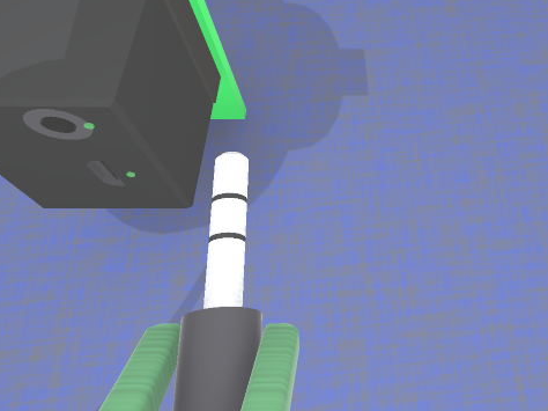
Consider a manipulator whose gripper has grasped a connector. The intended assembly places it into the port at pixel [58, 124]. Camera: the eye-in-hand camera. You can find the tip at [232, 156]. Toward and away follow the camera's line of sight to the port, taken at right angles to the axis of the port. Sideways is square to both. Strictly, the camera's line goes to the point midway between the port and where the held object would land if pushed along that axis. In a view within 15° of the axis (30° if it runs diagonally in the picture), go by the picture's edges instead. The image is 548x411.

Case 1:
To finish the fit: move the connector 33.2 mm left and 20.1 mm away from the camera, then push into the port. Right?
Not yet. Swing the connector's back end 5° left and 3° away from the camera, pivoting on its tip. Then make that move, and guide it straight in.
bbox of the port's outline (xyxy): [39, 116, 77, 132]
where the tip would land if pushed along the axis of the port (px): [239, 115]
